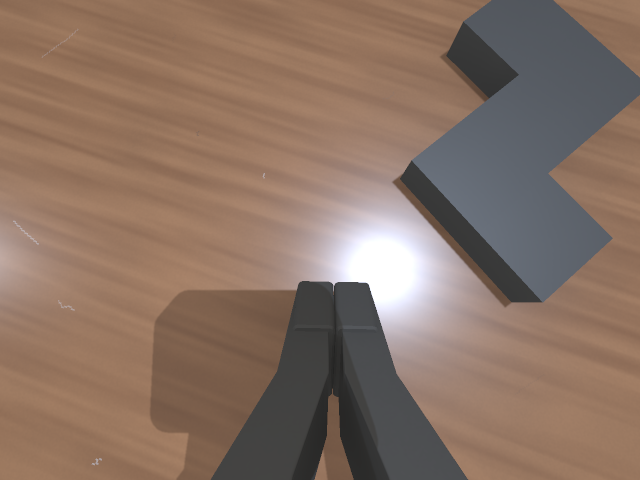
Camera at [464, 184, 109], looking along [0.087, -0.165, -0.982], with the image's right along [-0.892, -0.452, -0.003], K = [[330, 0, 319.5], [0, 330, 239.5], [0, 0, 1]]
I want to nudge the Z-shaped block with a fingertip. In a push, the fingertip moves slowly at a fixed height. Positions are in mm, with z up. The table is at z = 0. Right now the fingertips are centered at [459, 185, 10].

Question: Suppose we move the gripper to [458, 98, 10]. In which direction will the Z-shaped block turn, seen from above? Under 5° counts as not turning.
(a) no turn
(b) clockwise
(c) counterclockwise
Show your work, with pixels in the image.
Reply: The push goes from [332, 315] to [449, 80].
In the image, it goes mostly up.
The center of mass is at [518, 134]. Projected to the push's height, it's at [522, 131].
The push's line passes left of the center of mass.
Pushing up, left of the center of mass, turns it clockwise.
Answer: b
